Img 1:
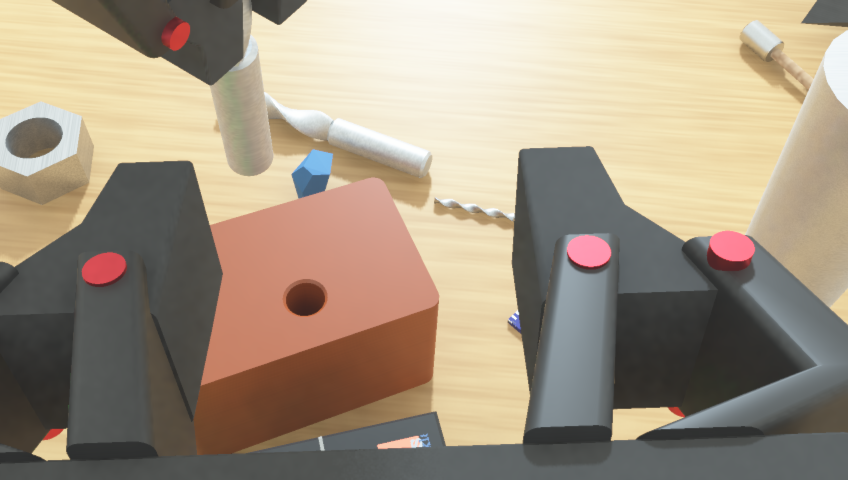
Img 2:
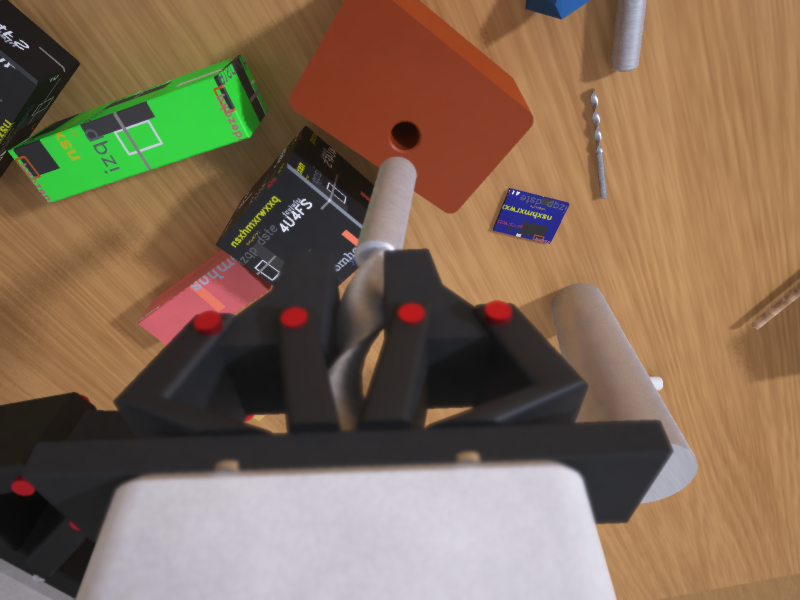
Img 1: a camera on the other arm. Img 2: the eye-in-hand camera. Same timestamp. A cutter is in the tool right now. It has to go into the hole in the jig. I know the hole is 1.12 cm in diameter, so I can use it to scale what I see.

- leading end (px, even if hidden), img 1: (250, 159)
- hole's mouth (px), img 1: (305, 297)
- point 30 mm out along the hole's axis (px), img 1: (295, 236)
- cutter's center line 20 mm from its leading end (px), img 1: (241, 109)
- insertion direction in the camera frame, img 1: [-0.03, 0.59, 0.81]
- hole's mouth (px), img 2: (404, 137)
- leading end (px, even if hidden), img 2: (398, 171)
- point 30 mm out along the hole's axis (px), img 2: (403, 169)
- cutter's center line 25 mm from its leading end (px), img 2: (385, 222)
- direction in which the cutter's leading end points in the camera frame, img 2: [0.12, -0.68, 0.72]
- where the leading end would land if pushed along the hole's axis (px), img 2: (402, 111)
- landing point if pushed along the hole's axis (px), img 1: (275, 284)

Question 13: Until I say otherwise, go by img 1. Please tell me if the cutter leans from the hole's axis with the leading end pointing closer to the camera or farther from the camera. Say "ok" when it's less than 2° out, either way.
farther

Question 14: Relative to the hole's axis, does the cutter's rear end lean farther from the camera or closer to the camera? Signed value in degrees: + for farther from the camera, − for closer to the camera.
-8.5

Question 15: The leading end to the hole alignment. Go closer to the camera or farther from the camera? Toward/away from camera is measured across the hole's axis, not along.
closer

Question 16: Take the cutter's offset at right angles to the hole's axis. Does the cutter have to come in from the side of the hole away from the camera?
Yes

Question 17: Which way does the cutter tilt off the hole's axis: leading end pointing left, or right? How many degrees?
0.6° left

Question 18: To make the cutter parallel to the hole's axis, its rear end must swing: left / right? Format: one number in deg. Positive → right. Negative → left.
-0.6

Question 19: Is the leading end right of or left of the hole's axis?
left
